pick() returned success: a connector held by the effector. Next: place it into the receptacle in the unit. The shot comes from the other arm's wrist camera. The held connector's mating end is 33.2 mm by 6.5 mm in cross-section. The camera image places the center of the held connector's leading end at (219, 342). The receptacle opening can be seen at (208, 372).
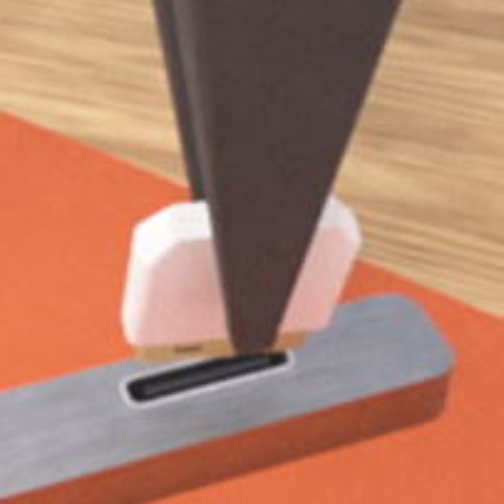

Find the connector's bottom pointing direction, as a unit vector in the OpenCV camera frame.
[-0.13, 0.54, 0.83]

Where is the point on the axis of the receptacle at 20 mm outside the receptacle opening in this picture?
(209, 298)

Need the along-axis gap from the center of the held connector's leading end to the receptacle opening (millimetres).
13.1 mm

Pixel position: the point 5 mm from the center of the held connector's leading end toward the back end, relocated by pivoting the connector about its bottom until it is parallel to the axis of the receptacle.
(219, 323)

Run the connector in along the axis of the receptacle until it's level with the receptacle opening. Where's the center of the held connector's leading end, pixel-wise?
(218, 390)

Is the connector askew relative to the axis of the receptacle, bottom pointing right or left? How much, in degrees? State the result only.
Left, 7°

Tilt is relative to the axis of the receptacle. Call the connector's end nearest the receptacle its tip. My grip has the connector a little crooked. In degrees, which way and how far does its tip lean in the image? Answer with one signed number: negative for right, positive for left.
7°

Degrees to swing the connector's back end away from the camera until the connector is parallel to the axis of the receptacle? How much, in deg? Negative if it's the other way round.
16

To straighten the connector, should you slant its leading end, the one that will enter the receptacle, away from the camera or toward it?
toward

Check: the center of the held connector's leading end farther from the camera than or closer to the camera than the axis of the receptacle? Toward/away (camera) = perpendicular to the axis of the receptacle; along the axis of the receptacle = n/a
Closer

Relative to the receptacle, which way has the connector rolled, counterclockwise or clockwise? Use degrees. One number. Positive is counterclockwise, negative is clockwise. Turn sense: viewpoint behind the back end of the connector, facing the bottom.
-9

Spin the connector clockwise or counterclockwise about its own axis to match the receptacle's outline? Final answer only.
Counterclockwise

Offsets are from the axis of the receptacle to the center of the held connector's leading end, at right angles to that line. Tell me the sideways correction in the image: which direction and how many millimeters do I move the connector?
Left, 2.1 mm

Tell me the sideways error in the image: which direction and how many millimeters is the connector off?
Right, 2.1 mm
